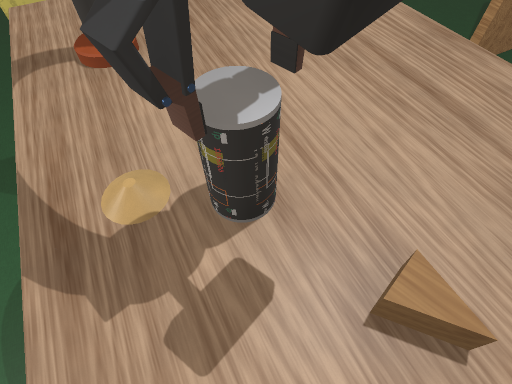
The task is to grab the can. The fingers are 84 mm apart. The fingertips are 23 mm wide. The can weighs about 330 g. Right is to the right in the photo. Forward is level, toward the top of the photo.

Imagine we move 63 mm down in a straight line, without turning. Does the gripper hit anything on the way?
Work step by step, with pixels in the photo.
Path of the gripper's tip: [242, 94] to [246, 157]
Height above the table: 124 mm to 61 mm
Nothing is in the way.
Answer: No.
